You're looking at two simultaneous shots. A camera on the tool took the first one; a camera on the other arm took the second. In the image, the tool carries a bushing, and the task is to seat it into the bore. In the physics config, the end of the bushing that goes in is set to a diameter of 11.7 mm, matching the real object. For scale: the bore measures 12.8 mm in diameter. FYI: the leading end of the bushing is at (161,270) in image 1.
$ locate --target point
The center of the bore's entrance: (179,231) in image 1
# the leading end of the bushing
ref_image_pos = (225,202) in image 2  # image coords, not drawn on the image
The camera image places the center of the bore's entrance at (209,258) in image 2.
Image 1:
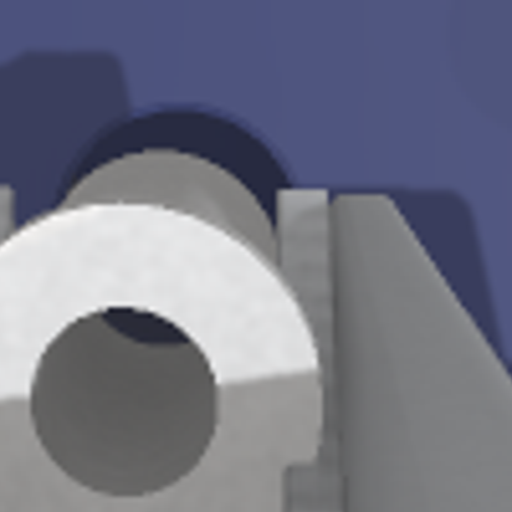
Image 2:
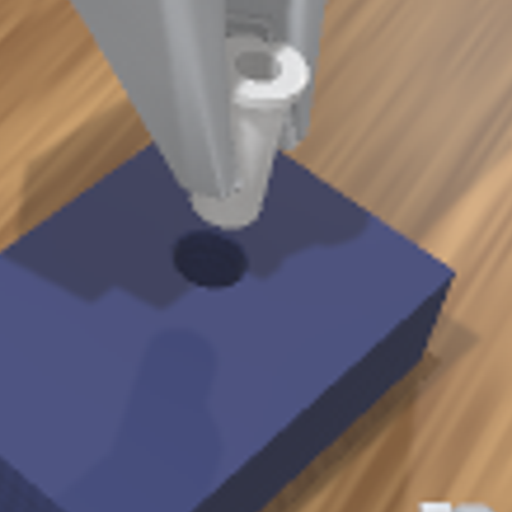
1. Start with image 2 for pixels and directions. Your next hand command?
Swing the bushing's tail end 2.5° to the near side, pivoting on its tip. Move the bushing 0.7 mm to the near side. Then push it straight in.
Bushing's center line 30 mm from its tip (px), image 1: (124,401)
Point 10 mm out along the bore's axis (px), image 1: (177,257)
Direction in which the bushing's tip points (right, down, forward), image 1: [0.10, 0.02, 0.99]
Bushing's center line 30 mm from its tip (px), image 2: (258,66)
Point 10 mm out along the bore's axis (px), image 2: (219,219)
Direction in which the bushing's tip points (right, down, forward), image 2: [-0.09, 0.72, 0.68]
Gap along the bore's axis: 13.5 mm
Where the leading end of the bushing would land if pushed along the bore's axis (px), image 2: (211,255)
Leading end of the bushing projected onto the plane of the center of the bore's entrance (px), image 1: (166,233)
